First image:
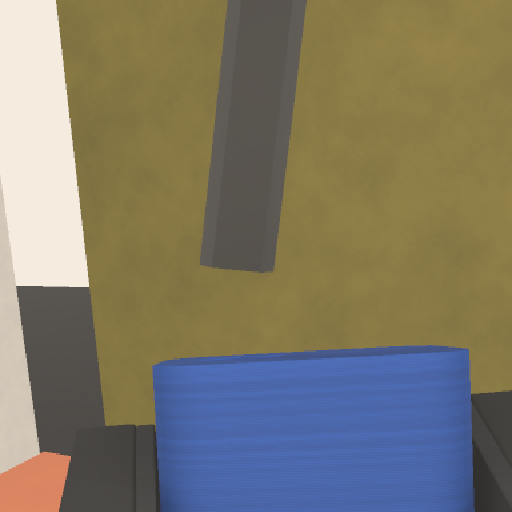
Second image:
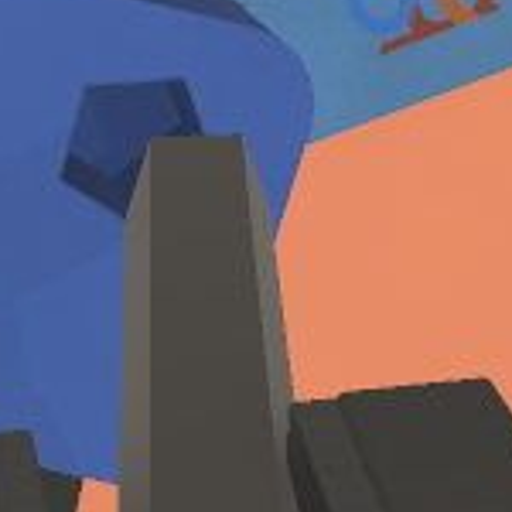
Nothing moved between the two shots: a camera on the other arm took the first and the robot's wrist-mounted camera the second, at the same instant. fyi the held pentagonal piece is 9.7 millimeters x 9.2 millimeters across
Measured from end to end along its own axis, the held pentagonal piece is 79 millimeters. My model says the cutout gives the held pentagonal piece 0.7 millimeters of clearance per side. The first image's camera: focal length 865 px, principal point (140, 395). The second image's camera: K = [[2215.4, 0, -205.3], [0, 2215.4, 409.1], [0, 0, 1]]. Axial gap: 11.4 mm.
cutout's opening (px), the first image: (241, 357)
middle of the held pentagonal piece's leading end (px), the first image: (236, 268)
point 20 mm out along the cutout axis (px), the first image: (233, 198)
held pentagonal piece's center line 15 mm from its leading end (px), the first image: (250, 148)
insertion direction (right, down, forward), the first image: [0.06, 1.00, 0.07]
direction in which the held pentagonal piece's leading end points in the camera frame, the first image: [-0.09, 0.98, 0.19]
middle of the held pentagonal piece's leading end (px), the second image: (197, 193)
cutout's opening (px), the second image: (137, 149)
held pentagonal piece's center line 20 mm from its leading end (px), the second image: (203, 315)
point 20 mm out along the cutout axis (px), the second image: (181, 216)
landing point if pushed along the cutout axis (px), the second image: (171, 156)
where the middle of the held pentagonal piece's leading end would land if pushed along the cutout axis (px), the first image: (240, 357)
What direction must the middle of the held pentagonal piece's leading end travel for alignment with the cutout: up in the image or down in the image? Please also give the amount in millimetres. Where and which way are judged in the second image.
1 mm up
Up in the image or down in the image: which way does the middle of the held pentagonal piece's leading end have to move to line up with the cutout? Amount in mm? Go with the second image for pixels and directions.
1 mm up
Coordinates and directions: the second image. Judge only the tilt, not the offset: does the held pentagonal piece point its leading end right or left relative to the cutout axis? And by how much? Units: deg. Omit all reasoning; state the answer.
8 deg right
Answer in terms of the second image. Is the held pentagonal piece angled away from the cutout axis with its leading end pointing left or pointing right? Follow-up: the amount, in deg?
8 deg right
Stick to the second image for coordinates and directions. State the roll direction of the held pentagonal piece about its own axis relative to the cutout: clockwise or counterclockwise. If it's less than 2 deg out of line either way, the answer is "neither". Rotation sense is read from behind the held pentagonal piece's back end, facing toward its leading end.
neither
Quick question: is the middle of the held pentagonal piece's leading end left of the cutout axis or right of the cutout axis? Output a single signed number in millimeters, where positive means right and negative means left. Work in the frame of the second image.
2
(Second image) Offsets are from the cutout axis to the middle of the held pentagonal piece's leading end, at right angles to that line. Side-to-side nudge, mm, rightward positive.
-2 mm
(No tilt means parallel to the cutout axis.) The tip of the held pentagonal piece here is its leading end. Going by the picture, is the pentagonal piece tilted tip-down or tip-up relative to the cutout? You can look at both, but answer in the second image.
tip-up
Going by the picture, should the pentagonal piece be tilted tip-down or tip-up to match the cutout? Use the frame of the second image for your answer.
tip-down
